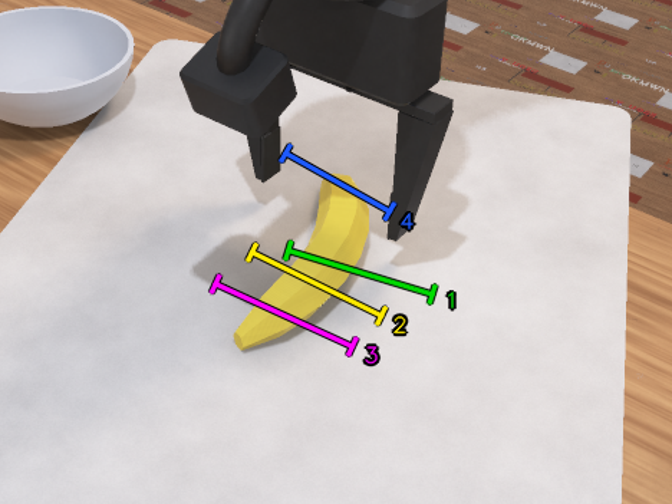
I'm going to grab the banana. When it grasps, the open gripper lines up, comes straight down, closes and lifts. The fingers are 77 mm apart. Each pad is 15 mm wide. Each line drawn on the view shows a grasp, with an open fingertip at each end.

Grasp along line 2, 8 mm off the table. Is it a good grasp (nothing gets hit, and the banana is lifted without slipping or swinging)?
Yes
